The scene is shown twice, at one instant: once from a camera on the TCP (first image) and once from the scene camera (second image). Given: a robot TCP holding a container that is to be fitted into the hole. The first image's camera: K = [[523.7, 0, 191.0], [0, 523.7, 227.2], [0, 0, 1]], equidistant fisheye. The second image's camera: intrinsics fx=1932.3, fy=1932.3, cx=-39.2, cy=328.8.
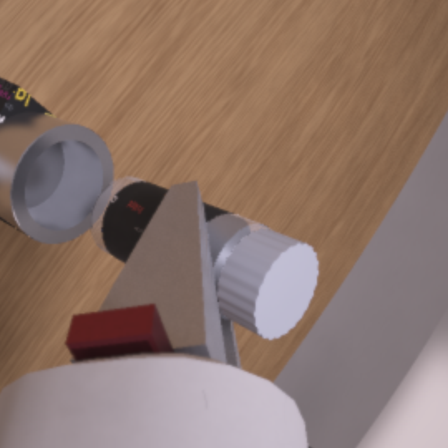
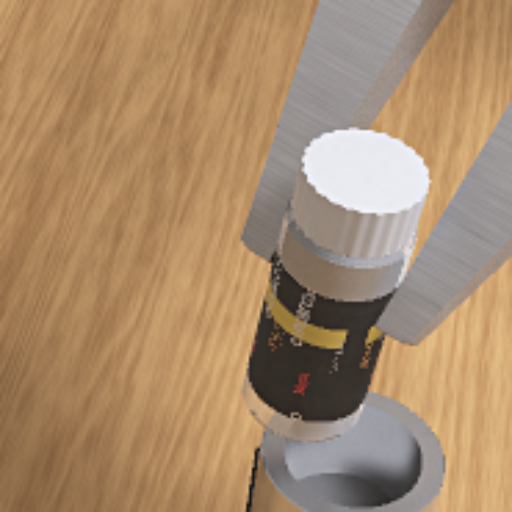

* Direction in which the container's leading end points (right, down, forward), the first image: [-0.68, -0.29, 0.68]
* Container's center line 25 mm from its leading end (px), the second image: (322, 325)
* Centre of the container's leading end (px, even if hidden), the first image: (120, 214)
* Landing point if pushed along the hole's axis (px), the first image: (92, 201)

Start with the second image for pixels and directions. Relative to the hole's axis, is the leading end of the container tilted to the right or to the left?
Left

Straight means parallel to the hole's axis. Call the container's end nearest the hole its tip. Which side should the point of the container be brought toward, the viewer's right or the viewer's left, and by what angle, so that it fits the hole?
The viewer's right, 4°
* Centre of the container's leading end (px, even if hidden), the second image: (300, 402)
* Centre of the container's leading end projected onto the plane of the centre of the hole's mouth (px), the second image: (292, 448)
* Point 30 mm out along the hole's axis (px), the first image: (121, 212)
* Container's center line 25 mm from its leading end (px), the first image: (169, 237)
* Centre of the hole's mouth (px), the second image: (352, 454)

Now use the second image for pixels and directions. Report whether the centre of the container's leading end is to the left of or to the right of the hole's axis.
Left

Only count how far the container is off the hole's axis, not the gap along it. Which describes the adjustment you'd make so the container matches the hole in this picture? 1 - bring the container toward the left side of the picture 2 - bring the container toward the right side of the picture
2
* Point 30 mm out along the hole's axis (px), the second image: (371, 364)
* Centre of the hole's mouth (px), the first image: (65, 186)
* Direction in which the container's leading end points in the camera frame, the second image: [-0.06, 0.68, 0.73]
